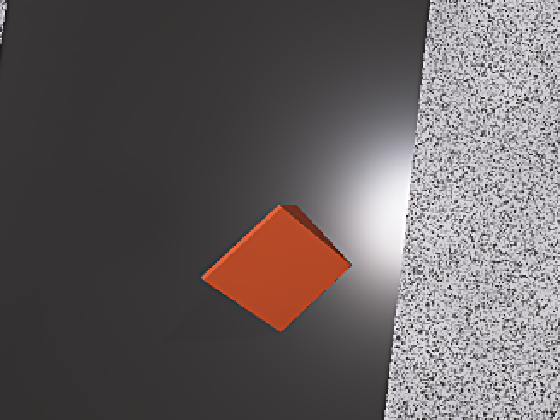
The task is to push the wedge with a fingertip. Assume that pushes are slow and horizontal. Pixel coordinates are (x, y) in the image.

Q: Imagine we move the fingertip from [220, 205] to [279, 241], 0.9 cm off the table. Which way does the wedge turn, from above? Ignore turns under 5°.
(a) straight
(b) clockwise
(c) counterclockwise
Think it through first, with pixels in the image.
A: In the image, it goes mostly right.
The center of mass is at [275, 260].
The push's line passes above the center of mass.
Pushing right, above the center of mass, turns it clockwise.
Answer: b
